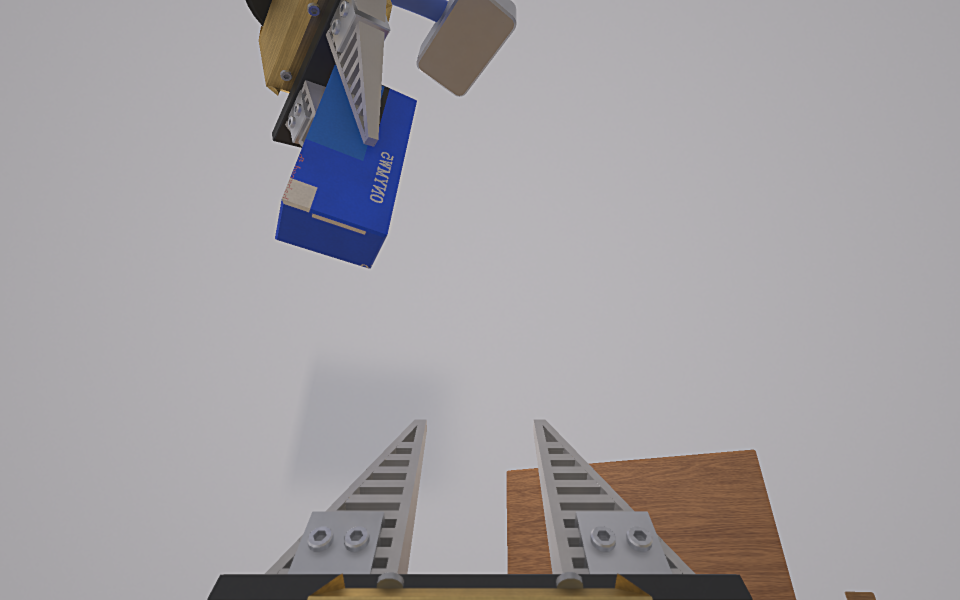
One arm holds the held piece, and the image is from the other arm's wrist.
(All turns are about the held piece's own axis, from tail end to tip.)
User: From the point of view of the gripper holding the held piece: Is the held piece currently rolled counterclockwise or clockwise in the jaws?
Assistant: Clockwise
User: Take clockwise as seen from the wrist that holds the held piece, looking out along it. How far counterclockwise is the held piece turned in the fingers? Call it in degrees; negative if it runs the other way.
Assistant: -10.5
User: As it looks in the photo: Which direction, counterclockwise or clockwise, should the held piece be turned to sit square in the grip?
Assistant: Clockwise
